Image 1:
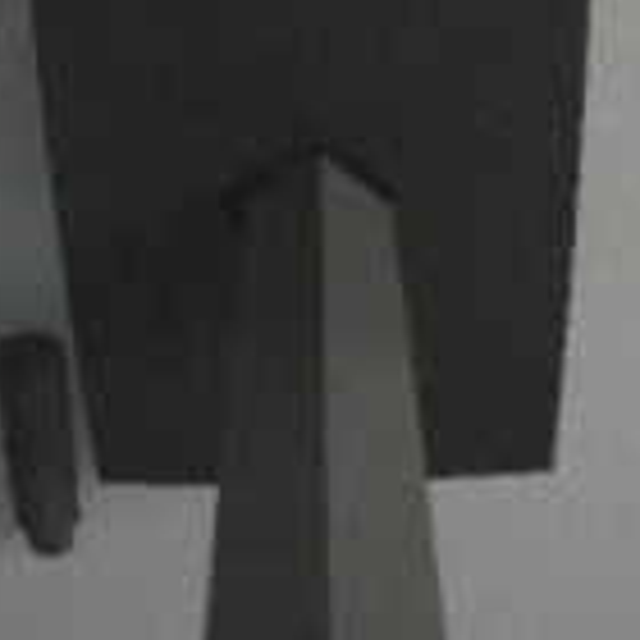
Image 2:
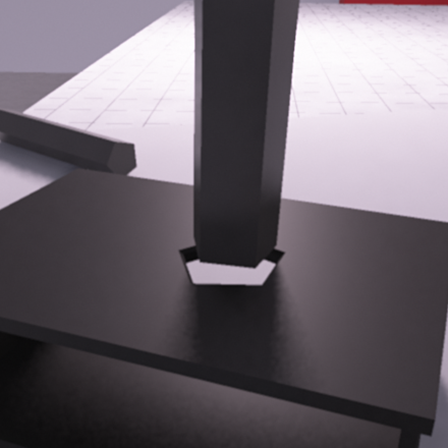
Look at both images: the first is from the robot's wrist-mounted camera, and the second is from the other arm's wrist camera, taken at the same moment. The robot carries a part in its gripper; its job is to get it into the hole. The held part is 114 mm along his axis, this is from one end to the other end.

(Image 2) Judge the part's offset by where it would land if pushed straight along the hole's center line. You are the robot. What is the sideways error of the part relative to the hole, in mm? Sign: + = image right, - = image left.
+0.6 mm

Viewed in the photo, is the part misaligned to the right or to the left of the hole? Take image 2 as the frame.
Right

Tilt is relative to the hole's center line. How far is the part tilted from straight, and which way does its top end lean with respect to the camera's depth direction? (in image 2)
2 degrees, top end toward the camera

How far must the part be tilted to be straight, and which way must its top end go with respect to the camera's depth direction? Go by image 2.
2 degrees, top end away from the camera

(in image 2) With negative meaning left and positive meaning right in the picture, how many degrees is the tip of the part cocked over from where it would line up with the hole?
-3°

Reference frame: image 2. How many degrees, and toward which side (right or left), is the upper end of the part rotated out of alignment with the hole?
3° to the right

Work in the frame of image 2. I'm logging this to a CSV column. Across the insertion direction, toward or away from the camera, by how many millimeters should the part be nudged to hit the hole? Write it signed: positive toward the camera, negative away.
1.8

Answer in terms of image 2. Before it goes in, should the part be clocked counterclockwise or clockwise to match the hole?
counterclockwise
